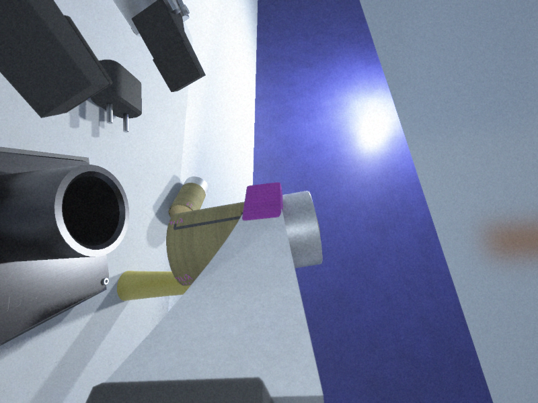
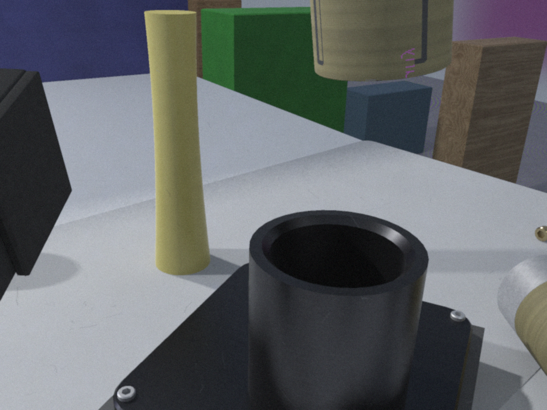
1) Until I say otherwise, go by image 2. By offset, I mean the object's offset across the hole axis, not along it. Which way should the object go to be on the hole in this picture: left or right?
left

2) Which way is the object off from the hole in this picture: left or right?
right

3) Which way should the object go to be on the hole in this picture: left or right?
left

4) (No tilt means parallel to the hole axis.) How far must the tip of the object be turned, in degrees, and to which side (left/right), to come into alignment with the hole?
7 degrees, left

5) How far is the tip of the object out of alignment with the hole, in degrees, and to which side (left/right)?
7 degrees, right

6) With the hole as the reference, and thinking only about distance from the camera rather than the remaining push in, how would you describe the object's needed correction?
Closer to the camera

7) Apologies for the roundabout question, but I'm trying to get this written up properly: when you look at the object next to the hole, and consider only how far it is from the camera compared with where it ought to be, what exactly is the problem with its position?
It's too far from the camera

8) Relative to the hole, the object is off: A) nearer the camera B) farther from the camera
B

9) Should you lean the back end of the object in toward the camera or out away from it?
away
